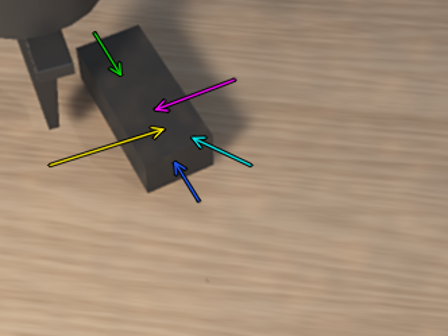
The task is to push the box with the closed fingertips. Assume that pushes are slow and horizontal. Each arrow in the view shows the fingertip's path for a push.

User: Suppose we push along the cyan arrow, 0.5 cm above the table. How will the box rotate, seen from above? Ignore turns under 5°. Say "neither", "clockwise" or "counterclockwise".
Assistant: clockwise
